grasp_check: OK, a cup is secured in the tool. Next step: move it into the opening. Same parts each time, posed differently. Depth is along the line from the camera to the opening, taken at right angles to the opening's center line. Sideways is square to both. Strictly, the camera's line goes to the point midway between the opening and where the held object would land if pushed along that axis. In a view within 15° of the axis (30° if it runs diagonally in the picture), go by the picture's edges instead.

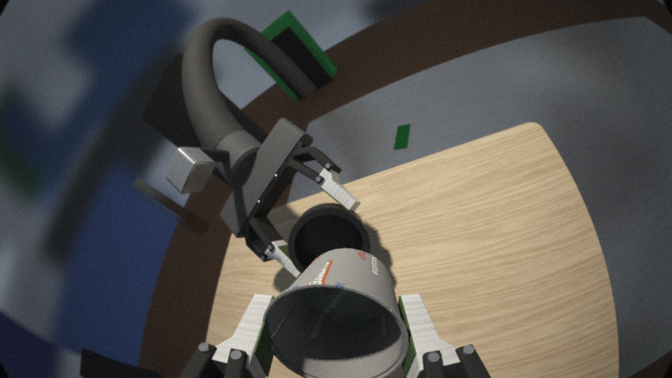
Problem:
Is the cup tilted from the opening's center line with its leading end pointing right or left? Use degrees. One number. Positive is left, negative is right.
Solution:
-10
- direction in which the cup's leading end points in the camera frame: [0.18, -0.13, 0.98]

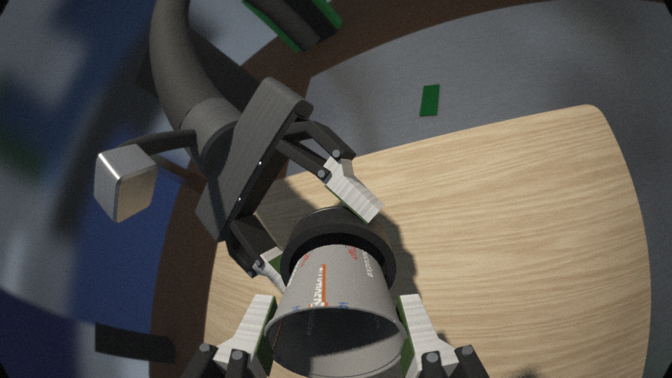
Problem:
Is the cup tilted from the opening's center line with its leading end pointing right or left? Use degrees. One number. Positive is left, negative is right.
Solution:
0
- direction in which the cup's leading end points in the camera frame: [0.03, -0.32, 0.95]

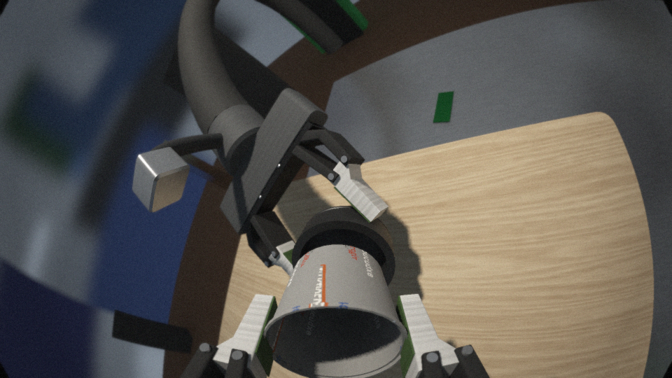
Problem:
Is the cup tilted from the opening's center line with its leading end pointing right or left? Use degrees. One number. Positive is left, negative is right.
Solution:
7
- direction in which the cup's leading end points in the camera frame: [0.03, -0.32, 0.95]

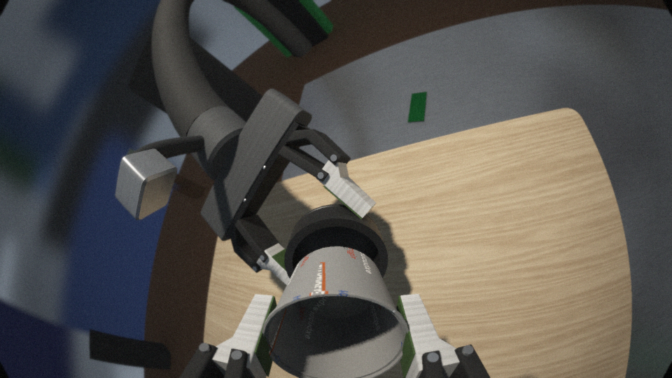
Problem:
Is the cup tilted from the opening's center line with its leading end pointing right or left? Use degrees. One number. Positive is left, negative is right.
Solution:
-1
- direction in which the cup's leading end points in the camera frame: [0.01, -0.21, 0.98]

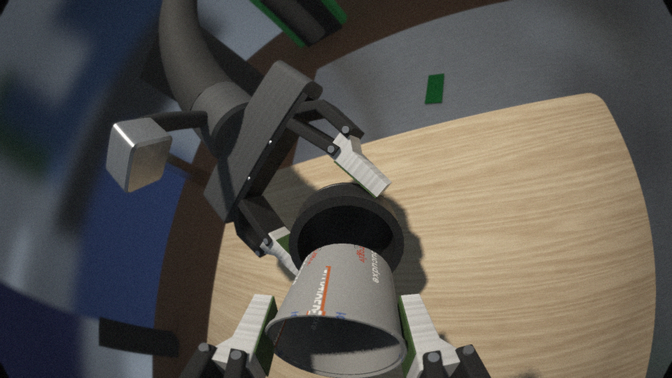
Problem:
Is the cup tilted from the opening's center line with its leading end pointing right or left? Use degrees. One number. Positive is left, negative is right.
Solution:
-5
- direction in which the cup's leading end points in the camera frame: [0.14, -0.40, 0.91]

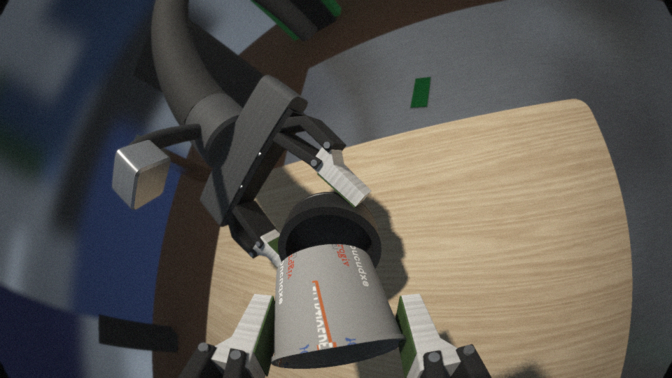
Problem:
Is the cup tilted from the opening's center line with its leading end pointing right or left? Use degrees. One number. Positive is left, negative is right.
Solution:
13
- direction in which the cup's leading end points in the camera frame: [-0.17, -0.64, 0.75]

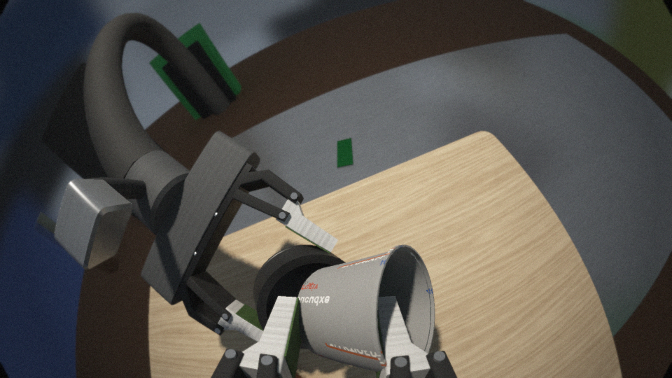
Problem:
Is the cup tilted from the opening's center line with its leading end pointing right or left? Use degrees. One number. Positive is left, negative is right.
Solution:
34
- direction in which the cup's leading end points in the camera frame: [-0.75, 0.31, 0.59]

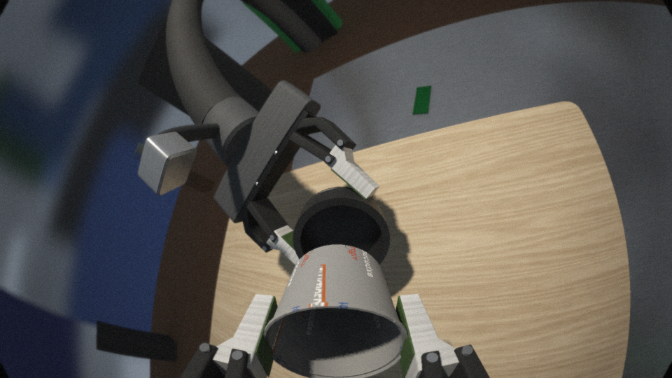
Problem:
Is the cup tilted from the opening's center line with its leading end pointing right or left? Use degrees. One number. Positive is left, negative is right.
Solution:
0
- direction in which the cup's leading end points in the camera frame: [0.03, -0.32, 0.95]
